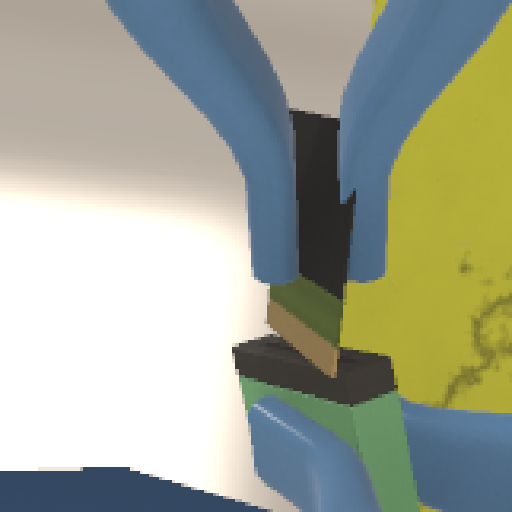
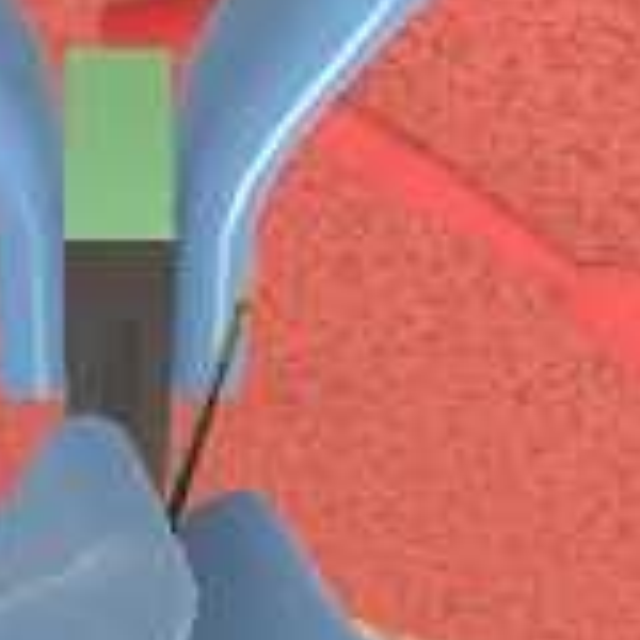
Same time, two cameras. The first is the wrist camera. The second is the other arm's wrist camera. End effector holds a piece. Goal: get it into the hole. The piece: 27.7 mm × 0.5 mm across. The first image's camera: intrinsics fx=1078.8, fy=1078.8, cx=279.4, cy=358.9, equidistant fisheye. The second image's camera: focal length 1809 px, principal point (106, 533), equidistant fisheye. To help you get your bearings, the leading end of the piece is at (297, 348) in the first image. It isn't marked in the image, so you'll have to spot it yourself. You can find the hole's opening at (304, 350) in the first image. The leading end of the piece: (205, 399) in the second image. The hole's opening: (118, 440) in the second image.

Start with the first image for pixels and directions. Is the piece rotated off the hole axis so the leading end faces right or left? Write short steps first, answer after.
Leading end at (297, 348)
30 mm back along its center line: (321, 128)
If it were straight, that would be at (251, 132)
The difference has a component of 69.0 px right
At about 7.58 px/mm, that's 69.0 / 7.58 = 9.1 mm
Its rear end leans asin(9.1 / 30) = 18° that way, so its leading end points left
So: left
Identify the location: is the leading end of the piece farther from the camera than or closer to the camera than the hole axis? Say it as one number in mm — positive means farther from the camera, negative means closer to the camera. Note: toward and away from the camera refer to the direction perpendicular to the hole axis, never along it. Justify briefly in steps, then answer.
The first image: leading end at (297, 348), hole at (304, 350)
The second image: leading end at (205, 399), hole at (118, 440)
Let g be the gap along the axis, d the offset away from the first image's camera, and s the offset to the right in the first image
s ≈ -0.9 mm
In the first image it looks 0.4 mm out along the axis: 0.98 g + 0.22 d = 0.4
In the second image it looks 6.0 mm across the axis (right is positive): -0.46 d - 0.89 s = 6.0
Solving: g = 2.9 mm, d = -11.3 mm
So: -11.3
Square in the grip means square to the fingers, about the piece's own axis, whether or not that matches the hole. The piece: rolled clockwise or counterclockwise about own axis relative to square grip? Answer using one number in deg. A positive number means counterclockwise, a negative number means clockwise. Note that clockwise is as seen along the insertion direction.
19
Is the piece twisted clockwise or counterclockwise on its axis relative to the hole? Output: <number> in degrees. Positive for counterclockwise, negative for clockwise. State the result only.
-11
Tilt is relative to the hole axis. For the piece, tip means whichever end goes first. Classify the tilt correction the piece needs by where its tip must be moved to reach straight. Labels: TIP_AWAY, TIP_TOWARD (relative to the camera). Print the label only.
TIP_TOWARD
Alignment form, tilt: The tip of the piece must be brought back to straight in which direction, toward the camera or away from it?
The tip must be brought back 2° toward the camera.
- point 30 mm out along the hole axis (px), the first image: (261, 150)
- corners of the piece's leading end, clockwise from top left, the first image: (267, 324), (270, 324), (333, 377), (329, 377)
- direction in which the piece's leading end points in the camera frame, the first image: [-0.10, 0.96, 0.26]
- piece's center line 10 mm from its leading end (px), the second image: (172, 503)
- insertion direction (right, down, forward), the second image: [0.00, -0.87, 0.50]
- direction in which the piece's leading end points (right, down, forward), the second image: [0.25, -0.74, 0.63]
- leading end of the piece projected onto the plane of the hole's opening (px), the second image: (203, 364)
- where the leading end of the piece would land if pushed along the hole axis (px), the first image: (302, 369)
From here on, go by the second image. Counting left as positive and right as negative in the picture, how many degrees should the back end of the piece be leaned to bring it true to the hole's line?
-14°
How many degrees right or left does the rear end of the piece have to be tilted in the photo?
14° right.
